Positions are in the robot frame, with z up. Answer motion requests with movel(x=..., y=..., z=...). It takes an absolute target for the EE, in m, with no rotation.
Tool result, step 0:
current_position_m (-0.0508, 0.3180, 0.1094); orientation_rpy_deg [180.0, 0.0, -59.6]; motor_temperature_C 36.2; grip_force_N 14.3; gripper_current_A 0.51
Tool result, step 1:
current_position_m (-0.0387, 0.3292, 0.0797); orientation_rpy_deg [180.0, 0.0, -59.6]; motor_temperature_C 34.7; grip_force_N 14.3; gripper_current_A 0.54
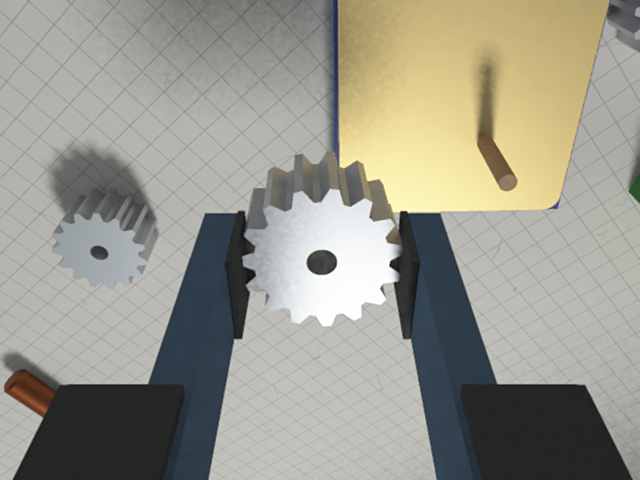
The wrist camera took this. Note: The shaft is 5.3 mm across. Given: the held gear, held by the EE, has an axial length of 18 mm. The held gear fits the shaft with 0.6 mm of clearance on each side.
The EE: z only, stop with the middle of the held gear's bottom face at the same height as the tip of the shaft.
movel(x=-0.0387, y=0.3292, z=0.0515)

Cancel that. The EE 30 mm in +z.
movel(x=-0.0387, y=0.3292, z=0.1097)
